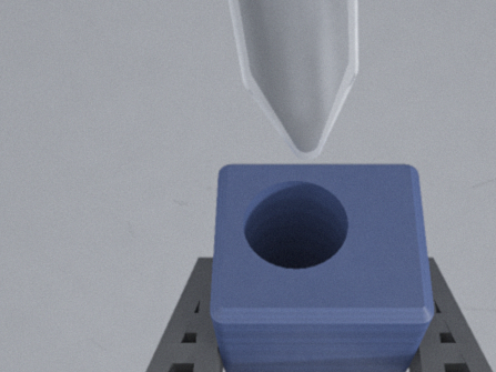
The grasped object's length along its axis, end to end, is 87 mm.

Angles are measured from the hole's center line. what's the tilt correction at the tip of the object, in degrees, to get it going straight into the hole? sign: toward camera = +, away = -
-9°

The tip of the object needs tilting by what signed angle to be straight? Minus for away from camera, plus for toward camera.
-9°

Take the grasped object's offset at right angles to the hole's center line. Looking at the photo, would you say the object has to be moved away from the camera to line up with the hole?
Yes

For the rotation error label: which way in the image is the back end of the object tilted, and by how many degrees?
Left, 6°

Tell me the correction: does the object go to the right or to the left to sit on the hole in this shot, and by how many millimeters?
To the left, 1.1 millimeters

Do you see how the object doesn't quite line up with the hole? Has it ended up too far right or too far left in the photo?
It's ended up too far right.

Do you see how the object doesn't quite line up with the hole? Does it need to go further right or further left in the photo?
It needs to go further left.
